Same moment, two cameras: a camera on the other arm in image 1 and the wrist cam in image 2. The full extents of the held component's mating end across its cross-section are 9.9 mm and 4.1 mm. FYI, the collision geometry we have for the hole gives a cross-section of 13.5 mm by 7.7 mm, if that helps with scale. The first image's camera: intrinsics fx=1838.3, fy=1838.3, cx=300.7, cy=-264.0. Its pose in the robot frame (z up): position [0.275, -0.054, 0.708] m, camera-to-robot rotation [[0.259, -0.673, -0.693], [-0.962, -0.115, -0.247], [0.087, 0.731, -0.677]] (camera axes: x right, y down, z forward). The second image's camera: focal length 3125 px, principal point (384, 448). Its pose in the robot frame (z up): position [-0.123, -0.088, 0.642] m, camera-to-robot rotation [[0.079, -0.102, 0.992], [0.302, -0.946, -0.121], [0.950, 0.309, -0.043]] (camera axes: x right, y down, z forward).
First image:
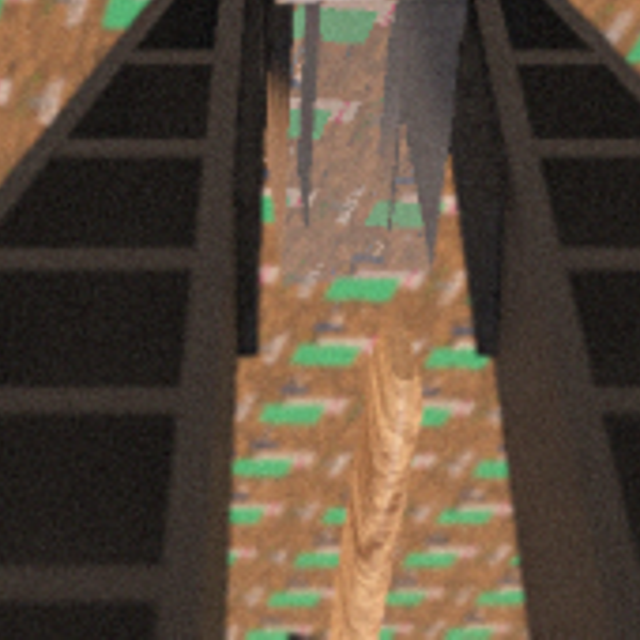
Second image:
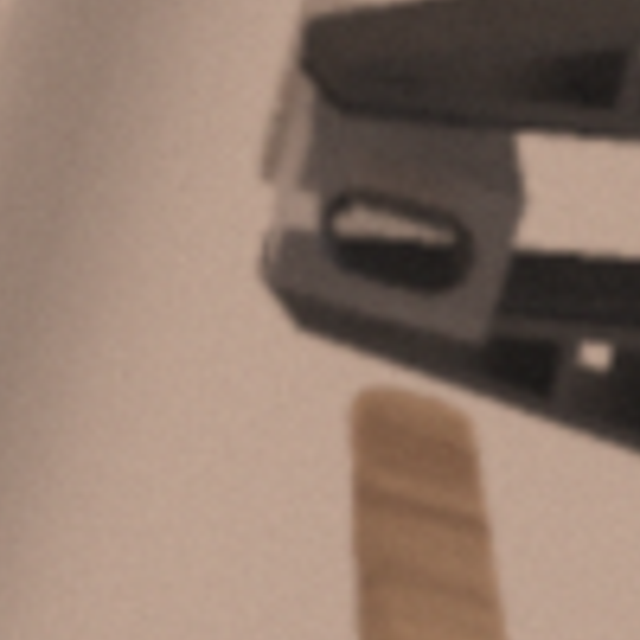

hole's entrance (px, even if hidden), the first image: (343, 191)
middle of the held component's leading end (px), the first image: (402, 353)
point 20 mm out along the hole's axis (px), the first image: (333, 323)
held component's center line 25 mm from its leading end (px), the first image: (377, 493)
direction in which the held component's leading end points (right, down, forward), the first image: [0.07, -0.79, -0.61]
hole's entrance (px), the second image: (396, 242)
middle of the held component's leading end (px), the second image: (411, 406)
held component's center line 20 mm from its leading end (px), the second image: (419, 491)
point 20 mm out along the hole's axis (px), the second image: (398, 316)
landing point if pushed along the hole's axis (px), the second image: (407, 321)
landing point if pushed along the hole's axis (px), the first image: (418, 213)

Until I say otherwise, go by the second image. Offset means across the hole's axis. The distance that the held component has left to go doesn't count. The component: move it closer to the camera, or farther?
Closer

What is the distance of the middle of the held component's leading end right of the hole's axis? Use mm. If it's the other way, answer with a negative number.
+0.7

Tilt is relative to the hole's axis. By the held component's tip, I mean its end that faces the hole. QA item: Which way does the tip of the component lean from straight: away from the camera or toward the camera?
The tip leans 2° away from the camera.

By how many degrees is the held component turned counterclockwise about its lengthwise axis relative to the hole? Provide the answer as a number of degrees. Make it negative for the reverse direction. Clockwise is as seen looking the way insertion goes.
0

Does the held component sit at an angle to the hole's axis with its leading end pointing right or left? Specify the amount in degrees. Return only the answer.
1 degree left

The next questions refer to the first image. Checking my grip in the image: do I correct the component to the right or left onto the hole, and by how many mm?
Left, 6.8 mm

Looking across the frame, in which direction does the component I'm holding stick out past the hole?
To the right.
